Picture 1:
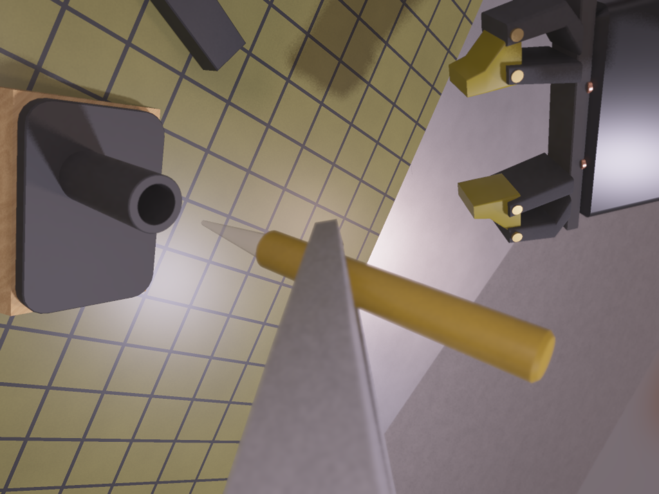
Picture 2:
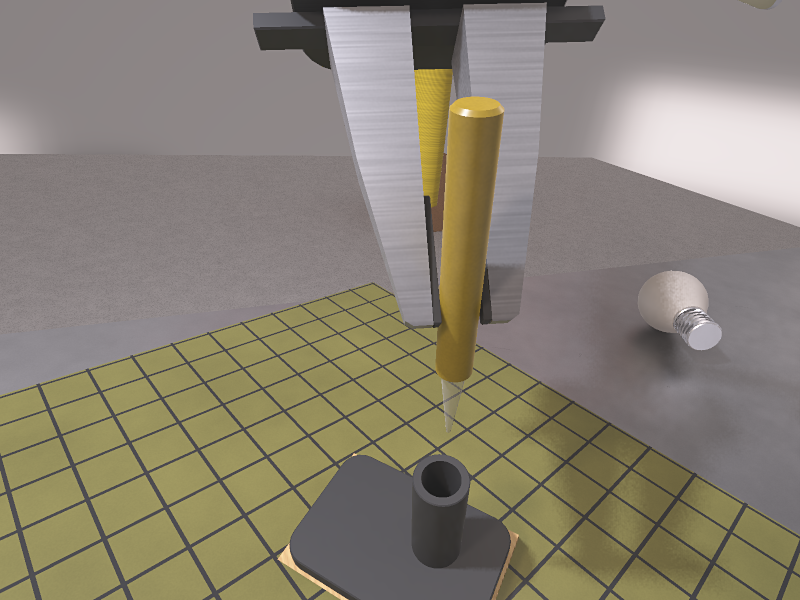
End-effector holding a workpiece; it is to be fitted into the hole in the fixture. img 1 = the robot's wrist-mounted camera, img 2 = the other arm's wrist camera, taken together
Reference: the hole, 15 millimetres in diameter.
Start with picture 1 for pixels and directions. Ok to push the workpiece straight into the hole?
Yes. It's lined up and straight, so push it straight in.
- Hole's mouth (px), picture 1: (156, 204)
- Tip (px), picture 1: (203, 222)
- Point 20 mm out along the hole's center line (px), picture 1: (192, 218)
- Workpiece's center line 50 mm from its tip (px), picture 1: (323, 270)
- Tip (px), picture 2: (448, 430)
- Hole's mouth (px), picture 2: (441, 478)
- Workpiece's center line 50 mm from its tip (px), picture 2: (458, 318)
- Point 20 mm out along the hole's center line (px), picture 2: (443, 446)
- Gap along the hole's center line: 27.4 mm
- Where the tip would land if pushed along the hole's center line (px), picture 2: (444, 476)
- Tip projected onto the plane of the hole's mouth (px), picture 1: (153, 203)
